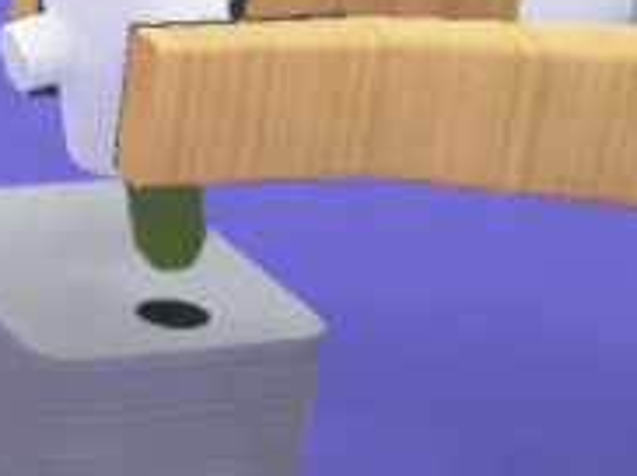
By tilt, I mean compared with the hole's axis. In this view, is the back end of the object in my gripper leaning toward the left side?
Yes
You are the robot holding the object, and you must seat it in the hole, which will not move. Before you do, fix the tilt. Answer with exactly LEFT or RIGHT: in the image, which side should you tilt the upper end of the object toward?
RIGHT
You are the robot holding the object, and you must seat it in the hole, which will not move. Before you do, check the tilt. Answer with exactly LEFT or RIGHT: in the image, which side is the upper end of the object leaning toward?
LEFT
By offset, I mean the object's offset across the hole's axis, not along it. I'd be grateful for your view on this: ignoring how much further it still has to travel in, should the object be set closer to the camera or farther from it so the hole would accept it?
farther
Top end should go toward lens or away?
away
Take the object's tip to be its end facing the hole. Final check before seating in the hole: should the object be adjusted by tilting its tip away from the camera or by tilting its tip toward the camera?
It should be adjusted by tilting its tip 7° toward the camera.
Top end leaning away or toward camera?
toward
